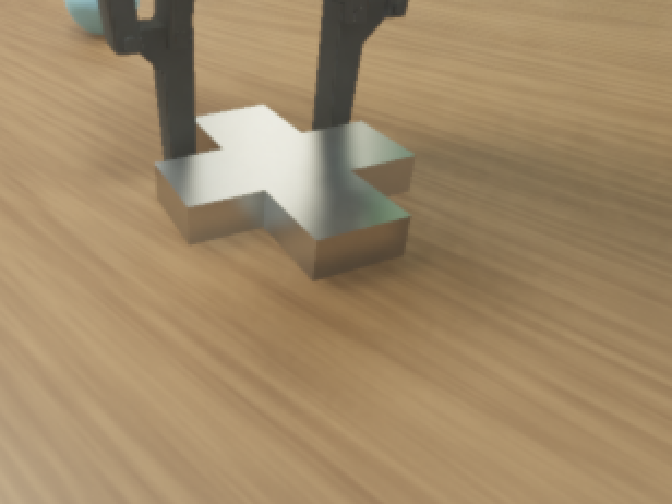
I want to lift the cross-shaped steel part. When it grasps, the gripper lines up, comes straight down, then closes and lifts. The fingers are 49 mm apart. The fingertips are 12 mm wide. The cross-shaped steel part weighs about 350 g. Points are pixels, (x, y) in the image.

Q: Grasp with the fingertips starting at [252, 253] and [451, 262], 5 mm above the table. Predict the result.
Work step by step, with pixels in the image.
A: Way in: clear.
The fingers overlap it by 7 mm from their tips.
They meet a corner or a slope.
That's too steep for friction to hold.
Answer: It slips out as the fingers close.
